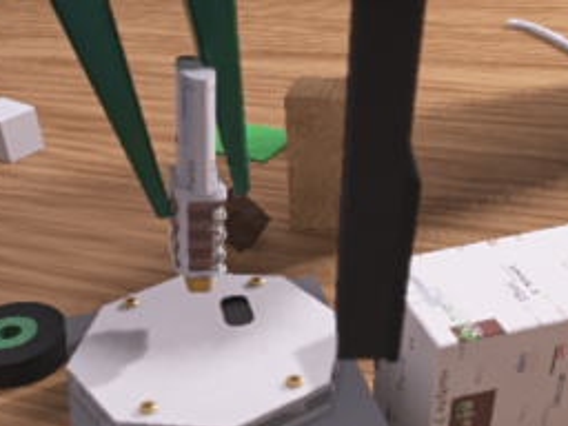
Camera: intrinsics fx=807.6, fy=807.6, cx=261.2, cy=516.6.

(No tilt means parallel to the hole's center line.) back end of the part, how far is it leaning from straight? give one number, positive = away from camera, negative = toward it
+6°

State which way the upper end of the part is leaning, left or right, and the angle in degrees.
Right, 7 degrees

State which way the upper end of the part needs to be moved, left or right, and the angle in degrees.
Left, 7 degrees

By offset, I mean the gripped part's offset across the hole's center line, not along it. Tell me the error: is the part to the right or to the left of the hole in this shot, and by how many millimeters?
To the left, 10.8 millimeters

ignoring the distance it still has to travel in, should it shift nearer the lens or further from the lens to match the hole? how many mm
further from the lens, 2.9 mm

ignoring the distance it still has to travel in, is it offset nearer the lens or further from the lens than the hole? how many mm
nearer the lens, 2.9 mm

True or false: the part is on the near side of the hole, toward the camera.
True
